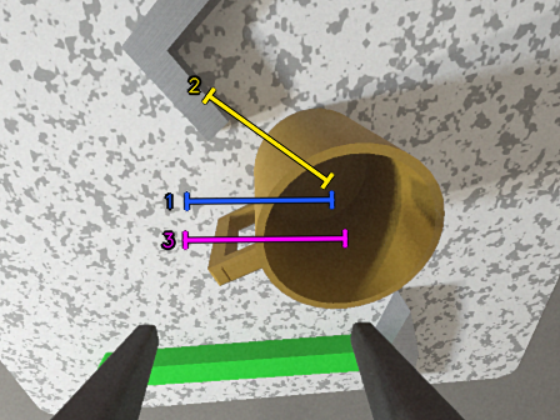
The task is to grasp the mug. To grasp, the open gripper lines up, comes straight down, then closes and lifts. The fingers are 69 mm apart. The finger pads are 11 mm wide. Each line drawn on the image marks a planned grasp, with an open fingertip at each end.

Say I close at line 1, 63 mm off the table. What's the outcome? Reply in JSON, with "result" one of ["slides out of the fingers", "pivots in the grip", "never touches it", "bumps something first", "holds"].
{"result": "holds"}
